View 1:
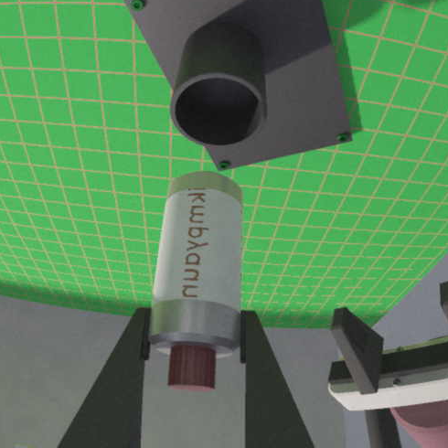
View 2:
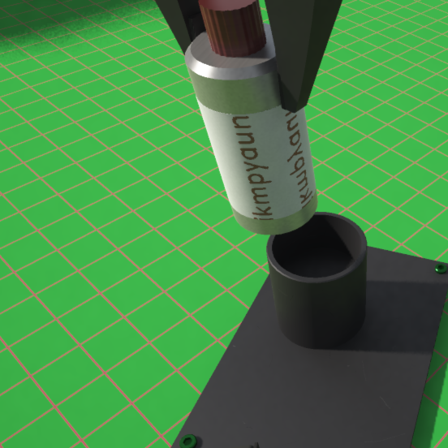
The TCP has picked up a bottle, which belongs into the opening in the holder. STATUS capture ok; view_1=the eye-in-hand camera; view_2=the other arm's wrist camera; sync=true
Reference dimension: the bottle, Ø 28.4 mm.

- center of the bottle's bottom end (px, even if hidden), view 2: x=276, y=208
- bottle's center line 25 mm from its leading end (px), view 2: x=263, y=150
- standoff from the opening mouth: 27.4 mm
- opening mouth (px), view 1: x=218, y=113
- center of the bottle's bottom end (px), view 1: x=205, y=190
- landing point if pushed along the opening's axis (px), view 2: x=284, y=262
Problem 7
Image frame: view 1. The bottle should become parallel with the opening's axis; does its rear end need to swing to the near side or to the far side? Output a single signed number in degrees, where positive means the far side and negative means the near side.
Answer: -4.6
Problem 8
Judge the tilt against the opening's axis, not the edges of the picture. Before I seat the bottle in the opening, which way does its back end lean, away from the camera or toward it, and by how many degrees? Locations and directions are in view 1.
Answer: Away from the camera, by 4.6 degrees.
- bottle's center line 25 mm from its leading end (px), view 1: x=200, y=249
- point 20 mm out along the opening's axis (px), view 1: x=215, y=148
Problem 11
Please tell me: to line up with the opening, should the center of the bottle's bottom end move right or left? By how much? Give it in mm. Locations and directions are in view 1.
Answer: right, 2.2 mm
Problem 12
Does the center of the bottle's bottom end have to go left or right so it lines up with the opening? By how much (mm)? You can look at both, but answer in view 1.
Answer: right, 2.2 mm
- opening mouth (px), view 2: x=317, y=244
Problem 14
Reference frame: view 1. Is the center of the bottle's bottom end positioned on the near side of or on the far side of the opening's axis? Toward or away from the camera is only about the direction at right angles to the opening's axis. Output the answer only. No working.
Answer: far side
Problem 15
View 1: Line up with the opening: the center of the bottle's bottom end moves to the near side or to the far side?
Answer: near side
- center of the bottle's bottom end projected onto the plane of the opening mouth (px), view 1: x=210, y=141
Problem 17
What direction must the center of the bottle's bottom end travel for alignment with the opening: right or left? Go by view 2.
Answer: right
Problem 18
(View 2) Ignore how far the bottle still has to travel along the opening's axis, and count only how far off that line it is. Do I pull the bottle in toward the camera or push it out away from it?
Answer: Push it out away from the camera, 8.0 mm.
